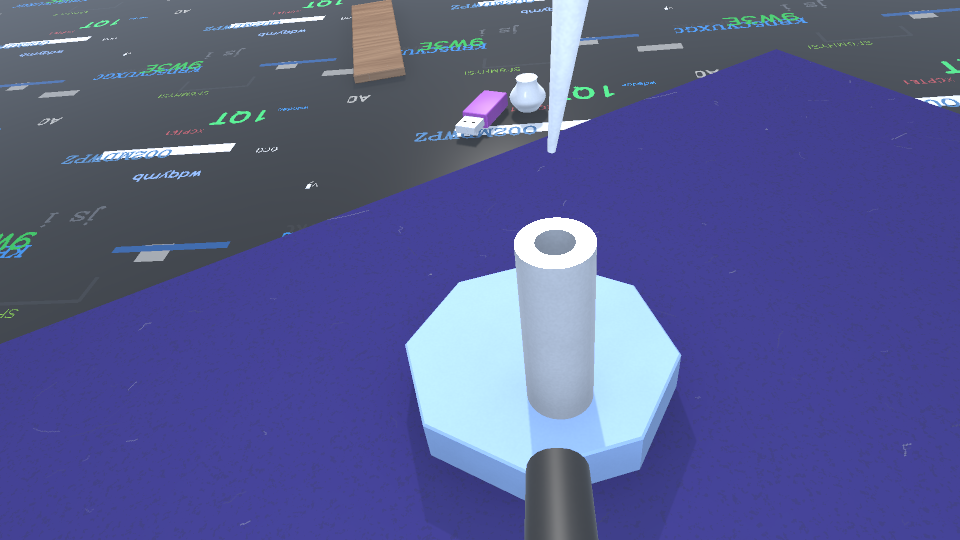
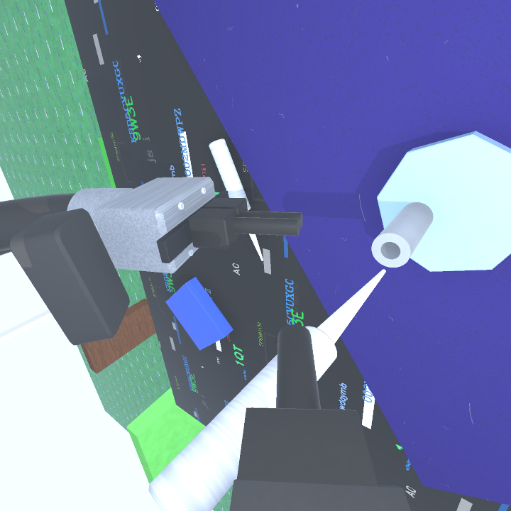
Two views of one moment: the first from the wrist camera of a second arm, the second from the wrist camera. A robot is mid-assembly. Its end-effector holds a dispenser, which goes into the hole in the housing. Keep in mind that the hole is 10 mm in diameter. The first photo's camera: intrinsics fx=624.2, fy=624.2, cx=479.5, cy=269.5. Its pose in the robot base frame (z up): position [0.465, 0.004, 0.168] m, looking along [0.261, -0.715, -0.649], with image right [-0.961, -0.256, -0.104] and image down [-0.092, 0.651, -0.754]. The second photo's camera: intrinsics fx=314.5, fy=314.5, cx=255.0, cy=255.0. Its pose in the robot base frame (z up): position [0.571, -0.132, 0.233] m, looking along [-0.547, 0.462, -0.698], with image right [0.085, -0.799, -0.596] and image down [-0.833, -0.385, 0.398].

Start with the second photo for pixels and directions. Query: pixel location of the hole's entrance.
(390, 250)

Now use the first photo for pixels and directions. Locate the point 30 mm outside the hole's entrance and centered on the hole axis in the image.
(551, 129)

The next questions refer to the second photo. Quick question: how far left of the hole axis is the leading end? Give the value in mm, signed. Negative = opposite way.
-3.6

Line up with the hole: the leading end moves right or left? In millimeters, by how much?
left, 3.6 mm

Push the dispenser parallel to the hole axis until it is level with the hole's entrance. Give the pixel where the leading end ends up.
(397, 251)

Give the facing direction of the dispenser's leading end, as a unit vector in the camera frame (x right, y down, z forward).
[0.68, -0.48, 0.56]

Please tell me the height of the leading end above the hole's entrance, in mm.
22.8 mm

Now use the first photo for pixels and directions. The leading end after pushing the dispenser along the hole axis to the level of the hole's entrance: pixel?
(554, 232)

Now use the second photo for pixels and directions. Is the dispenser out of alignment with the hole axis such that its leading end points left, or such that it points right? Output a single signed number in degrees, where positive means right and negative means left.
7

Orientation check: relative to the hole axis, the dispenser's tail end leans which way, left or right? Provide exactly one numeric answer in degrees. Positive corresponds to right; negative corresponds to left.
-7

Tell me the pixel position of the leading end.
(384, 270)

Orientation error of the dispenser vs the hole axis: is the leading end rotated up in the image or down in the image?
up

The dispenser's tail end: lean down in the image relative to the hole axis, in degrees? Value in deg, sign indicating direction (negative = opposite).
8

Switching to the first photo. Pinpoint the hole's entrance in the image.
(555, 242)

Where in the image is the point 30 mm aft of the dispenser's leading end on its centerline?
(568, 19)

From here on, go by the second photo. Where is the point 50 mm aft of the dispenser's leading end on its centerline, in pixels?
(324, 336)

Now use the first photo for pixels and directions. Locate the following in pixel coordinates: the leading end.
(551, 150)
